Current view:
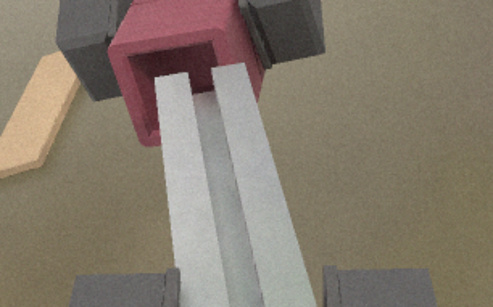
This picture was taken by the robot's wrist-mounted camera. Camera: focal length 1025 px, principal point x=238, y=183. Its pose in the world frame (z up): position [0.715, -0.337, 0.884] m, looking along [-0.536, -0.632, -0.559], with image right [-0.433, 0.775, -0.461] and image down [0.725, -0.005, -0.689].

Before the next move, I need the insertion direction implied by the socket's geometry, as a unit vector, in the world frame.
[-0.91, -0.40, -0.12]

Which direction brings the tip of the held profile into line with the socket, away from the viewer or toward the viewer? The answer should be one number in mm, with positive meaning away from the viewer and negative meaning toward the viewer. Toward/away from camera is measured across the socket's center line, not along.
4.9

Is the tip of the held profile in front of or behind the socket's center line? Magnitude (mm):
4.9 mm in front

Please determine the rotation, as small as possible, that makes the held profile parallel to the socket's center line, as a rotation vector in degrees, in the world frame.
[3, -2, -15]

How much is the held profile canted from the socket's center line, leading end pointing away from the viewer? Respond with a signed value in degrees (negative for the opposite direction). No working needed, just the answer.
8.9

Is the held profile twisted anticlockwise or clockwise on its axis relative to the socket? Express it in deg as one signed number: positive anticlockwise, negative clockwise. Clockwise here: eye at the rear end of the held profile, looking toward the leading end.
-7.0

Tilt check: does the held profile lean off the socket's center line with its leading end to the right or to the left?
Left

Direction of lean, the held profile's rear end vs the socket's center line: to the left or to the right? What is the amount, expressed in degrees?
12.7 deg right

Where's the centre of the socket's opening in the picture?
x=180, y=90

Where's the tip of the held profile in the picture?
x=206, y=110

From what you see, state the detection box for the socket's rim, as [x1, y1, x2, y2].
[125, 44, 233, 132]

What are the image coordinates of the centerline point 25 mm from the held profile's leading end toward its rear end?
x=217, y=165

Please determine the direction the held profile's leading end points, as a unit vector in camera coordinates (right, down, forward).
[-0.12, -0.51, 0.85]

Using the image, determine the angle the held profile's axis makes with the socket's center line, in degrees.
15.5
